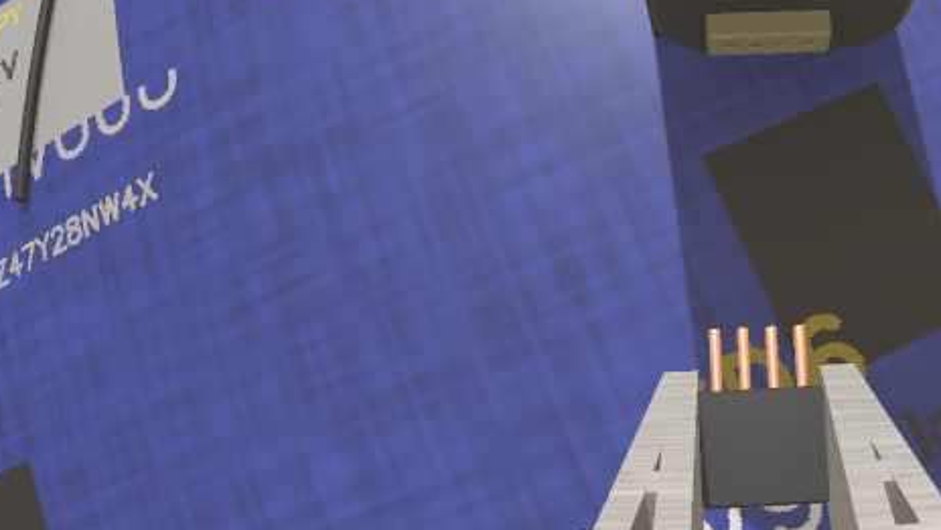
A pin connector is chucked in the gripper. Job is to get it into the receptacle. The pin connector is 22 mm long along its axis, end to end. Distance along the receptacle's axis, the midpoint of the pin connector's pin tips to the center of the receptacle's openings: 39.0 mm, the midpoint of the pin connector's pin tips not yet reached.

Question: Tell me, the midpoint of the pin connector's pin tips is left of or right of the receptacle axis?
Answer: Left

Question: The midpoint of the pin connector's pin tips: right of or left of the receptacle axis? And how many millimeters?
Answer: Left, 3.5 mm

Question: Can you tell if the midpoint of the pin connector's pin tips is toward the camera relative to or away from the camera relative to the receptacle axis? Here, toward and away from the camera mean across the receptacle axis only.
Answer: Toward

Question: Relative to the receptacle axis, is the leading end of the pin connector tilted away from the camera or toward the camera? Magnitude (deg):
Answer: Away, 7 degrees

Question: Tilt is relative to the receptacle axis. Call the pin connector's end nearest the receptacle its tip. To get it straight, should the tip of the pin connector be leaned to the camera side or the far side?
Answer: Lean it 7° to the camera side.

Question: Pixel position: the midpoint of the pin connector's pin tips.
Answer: [756, 328]

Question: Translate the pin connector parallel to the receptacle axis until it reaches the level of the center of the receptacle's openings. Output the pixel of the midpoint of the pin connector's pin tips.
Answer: [742, 38]

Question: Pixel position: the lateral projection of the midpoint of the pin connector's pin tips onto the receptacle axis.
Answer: [784, 328]
